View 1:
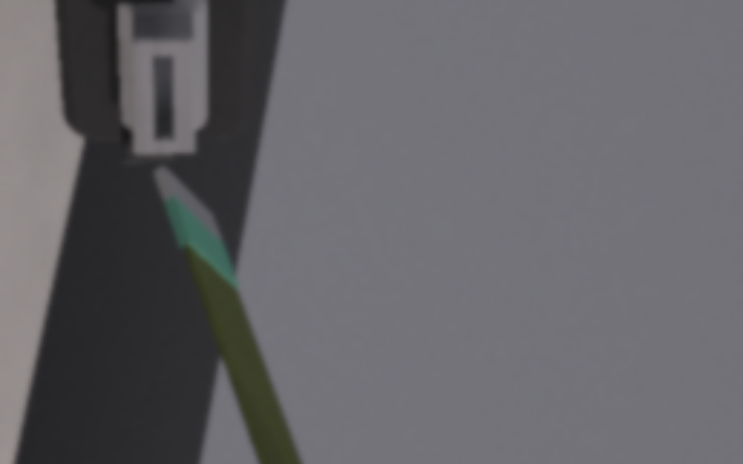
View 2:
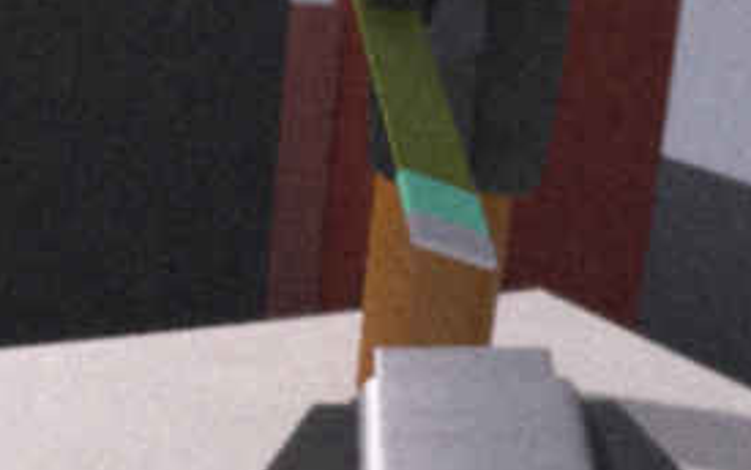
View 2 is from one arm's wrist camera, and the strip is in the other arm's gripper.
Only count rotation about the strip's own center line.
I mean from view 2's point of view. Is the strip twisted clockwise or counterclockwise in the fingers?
Clockwise
